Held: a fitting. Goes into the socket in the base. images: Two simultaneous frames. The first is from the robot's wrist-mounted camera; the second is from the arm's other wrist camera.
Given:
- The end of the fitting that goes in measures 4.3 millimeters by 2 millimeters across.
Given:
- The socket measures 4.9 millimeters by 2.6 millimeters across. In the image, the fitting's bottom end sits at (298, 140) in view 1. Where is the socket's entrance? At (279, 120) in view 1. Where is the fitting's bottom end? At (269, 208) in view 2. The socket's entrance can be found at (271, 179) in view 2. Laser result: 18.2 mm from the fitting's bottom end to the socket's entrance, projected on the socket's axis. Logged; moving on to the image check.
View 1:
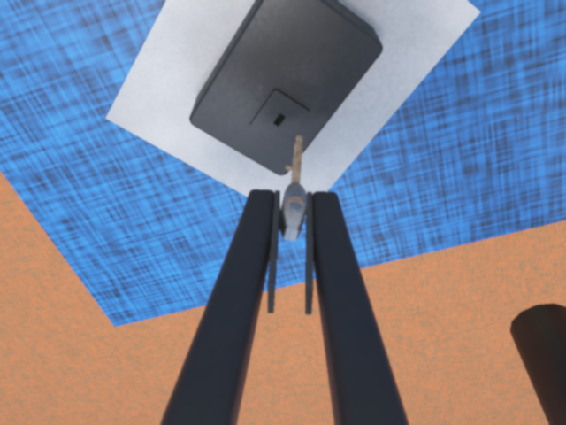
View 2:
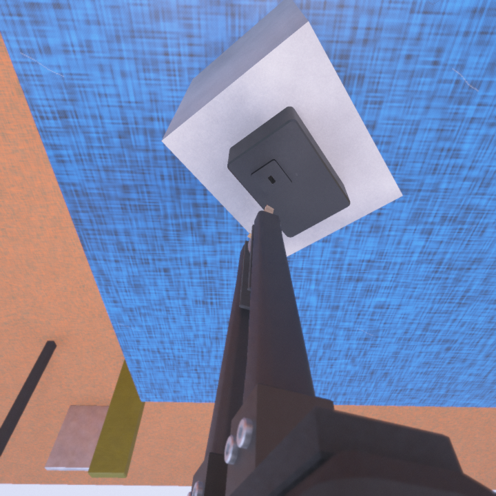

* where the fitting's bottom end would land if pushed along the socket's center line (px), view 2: (268, 190)
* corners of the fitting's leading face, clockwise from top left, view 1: (296, 134), (302, 135), (300, 145), (294, 144)
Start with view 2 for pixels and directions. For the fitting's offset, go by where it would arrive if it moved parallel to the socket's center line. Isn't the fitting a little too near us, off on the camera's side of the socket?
No
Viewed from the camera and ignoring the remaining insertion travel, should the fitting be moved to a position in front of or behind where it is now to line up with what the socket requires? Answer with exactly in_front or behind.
in_front
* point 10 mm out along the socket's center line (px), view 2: (272, 189)
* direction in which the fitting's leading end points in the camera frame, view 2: [0.14, -0.54, 0.83]
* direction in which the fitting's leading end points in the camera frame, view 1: [0.06, -0.71, 0.71]
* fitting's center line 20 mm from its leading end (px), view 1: (295, 177)
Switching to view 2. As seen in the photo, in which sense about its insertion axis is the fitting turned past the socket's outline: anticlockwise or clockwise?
anticlockwise
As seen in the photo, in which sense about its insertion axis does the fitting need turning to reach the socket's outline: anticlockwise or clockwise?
clockwise
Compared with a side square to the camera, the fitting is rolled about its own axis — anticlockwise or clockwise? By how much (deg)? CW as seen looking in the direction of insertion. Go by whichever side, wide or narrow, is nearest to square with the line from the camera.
Hard to tell from this view: somewhere between 25.0° clockwise and 10.0° anticlockwise. A closer look or another angle would help.
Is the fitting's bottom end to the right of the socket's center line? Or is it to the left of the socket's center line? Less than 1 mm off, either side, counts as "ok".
left
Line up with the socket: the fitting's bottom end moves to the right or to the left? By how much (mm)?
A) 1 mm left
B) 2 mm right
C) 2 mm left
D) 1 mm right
B
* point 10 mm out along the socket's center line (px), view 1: (279, 131)
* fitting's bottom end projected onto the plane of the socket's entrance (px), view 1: (297, 118)
